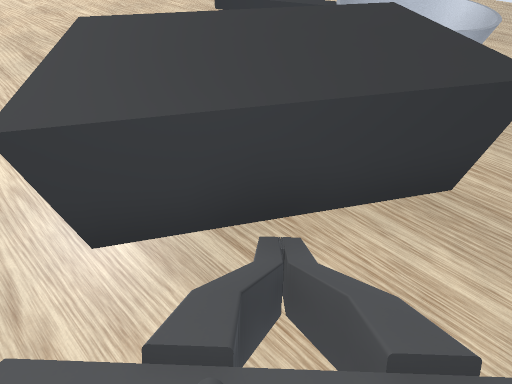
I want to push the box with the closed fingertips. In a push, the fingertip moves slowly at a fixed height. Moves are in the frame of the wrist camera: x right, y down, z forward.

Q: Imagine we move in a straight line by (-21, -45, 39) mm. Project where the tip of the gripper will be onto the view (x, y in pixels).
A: (239, 169)

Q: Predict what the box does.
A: It slides, and turns clockwise by about 15° (seen from above).
